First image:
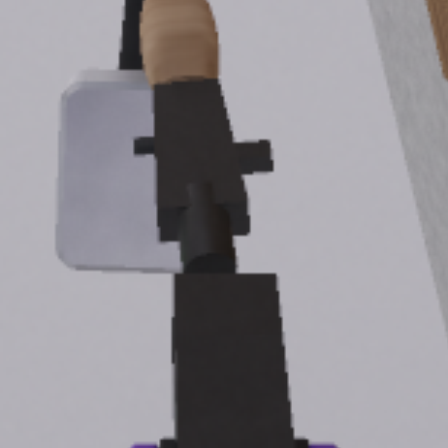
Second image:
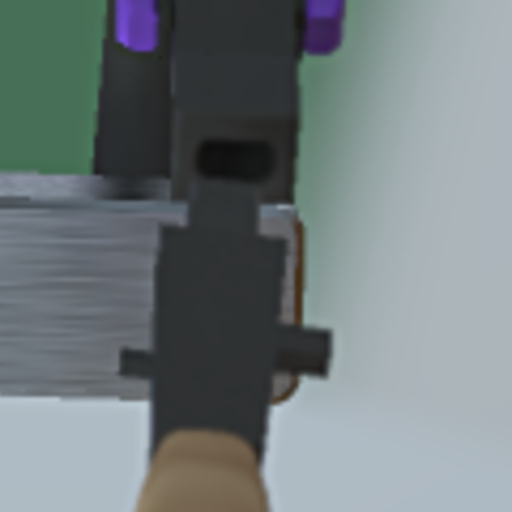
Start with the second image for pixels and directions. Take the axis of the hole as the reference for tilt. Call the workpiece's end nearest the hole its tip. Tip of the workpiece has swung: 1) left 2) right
2
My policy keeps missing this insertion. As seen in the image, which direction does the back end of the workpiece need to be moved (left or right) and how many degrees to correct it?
Right, 3.8 degrees
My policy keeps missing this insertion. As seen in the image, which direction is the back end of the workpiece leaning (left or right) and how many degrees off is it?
Left, 3.8 degrees
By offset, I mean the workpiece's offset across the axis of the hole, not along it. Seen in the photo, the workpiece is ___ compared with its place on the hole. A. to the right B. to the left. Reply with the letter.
B
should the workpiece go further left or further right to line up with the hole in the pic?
further right
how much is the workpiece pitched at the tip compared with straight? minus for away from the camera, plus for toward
+1.6°
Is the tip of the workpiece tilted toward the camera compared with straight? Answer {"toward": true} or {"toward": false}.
{"toward": true}
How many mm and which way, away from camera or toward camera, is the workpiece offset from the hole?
0.9 mm toward the camera.
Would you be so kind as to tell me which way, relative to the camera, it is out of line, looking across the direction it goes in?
Toward the camera
